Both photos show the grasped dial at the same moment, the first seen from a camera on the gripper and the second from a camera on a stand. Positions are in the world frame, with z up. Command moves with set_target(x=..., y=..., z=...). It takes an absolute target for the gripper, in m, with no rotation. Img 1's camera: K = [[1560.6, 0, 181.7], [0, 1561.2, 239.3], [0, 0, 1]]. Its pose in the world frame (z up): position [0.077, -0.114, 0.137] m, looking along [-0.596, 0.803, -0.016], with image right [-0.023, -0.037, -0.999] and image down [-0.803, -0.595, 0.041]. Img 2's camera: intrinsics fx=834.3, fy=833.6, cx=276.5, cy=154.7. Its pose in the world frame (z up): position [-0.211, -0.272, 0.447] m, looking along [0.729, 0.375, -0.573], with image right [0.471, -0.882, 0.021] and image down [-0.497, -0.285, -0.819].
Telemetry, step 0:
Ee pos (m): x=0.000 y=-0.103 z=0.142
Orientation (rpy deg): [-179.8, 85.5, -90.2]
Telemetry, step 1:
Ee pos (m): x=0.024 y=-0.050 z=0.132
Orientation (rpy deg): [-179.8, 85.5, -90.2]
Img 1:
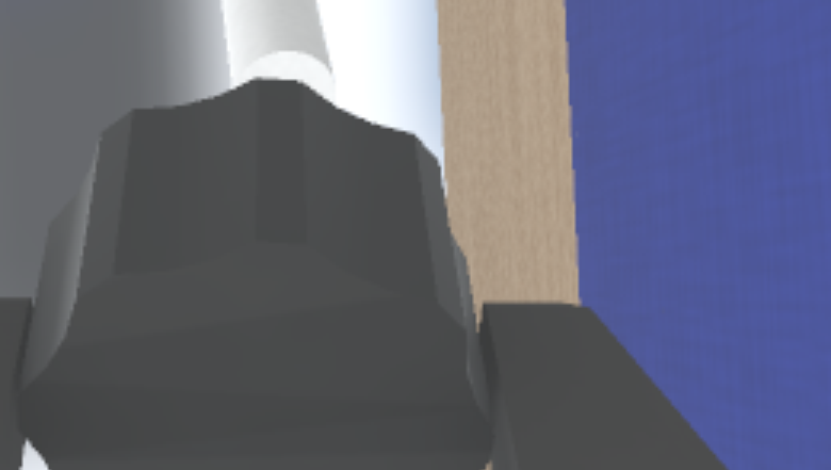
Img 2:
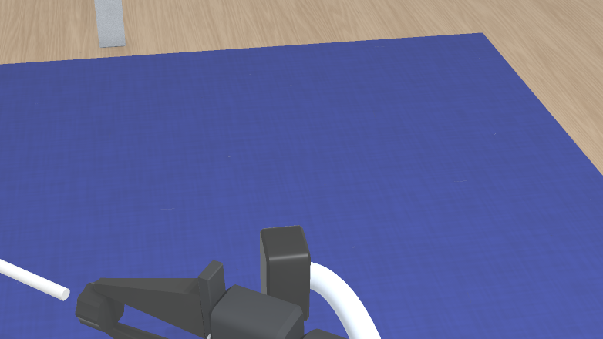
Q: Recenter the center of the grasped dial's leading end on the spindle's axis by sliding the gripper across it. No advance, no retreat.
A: set_target(x=0.024, y=-0.050, z=0.129)
